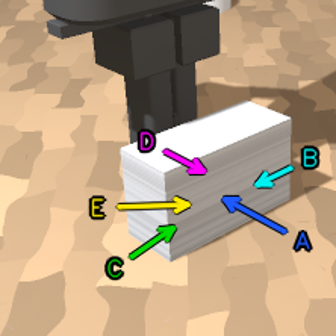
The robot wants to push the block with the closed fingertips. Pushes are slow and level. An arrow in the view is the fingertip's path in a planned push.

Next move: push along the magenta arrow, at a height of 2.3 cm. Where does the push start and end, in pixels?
From (165, 151) to (203, 171)

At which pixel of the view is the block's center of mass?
(210, 175)

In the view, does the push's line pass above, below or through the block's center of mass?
Through it

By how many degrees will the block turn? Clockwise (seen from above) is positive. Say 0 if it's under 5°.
0
